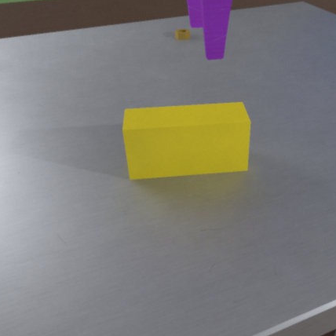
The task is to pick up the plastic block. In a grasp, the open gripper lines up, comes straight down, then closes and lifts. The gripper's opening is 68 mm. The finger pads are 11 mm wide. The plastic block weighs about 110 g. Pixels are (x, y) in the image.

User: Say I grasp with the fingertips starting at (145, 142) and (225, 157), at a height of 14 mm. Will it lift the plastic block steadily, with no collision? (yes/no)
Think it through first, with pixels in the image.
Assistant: Way in: a finger hits the plastic block at (138, 111).
Answer: no
